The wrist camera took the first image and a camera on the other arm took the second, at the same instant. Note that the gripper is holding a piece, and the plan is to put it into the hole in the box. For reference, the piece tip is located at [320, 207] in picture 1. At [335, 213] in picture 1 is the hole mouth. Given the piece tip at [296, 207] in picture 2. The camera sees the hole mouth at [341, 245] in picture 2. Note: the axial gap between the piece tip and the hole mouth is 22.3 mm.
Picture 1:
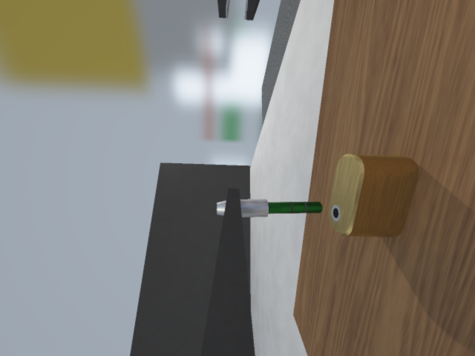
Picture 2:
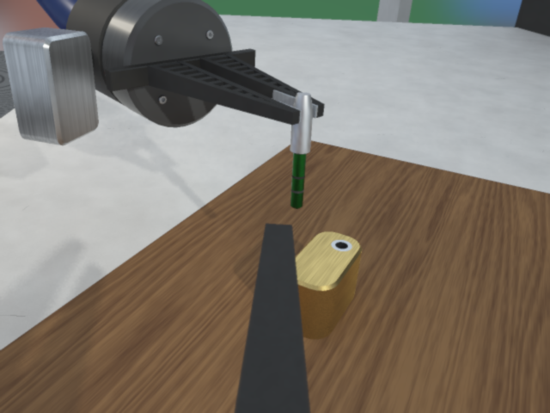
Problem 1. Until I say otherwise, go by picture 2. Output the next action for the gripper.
Tilt the piece's back end 2° closer to the camera, pivoting on its tip. Move the piece 25 mm right and 4 mm farther from the camera. Then push it straight in.
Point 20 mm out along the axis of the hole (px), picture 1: [306, 212]
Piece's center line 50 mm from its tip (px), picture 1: [229, 208]
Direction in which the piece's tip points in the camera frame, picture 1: [1.00, -0.01, 0.03]
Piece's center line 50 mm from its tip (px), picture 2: [302, 108]
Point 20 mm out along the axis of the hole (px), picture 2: [346, 212]
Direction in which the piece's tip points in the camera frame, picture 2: [-0.04, 0.90, 0.44]
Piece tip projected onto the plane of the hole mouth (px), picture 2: [293, 244]
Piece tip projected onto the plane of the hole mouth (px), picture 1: [361, 208]

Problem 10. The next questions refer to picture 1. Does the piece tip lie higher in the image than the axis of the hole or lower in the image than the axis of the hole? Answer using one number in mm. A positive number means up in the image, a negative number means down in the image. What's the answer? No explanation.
3

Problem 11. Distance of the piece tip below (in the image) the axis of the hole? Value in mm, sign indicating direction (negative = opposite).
-3
